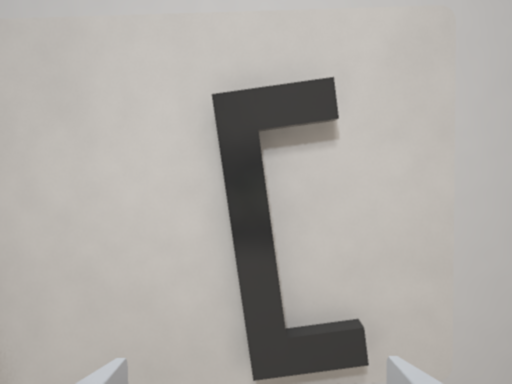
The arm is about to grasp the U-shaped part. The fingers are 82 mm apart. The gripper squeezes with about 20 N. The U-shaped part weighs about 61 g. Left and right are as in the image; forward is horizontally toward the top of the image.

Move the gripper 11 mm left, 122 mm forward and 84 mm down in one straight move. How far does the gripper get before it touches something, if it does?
All the way

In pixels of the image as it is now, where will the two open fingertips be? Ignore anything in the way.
[155, 60] and [315, 59]

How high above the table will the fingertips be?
18 mm

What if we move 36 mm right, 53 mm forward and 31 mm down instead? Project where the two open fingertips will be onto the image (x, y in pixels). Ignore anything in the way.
[245, 206] and [457, 205]

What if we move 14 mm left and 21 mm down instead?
[108, 351] and [329, 349]
